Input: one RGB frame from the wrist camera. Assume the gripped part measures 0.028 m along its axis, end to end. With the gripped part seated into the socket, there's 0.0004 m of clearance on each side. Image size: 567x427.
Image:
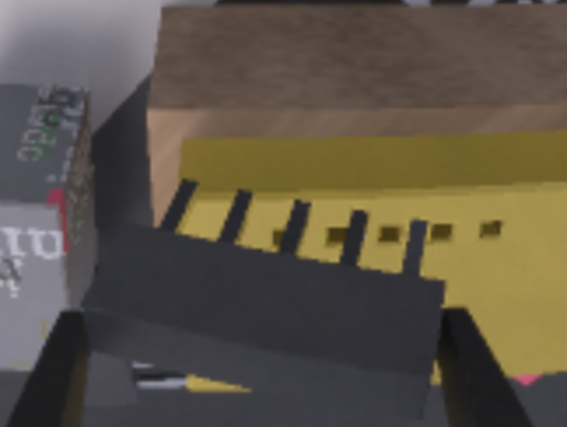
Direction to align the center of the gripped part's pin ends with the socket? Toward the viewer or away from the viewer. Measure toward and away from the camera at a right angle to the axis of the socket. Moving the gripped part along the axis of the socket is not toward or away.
Away
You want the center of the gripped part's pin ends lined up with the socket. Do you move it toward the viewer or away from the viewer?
Away
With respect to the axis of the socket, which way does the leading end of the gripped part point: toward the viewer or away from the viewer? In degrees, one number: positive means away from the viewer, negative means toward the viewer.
0
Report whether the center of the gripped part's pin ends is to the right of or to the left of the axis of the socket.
Left
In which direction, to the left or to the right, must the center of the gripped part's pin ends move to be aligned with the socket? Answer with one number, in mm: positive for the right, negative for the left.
12
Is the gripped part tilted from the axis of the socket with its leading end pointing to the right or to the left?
Right
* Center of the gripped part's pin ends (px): (302, 207)
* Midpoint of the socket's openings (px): (390, 235)
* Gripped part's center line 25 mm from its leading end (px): (256, 347)
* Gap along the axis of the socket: 6 mm
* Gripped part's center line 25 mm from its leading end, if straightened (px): (316, 344)
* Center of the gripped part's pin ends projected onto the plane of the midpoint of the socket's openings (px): (300, 180)
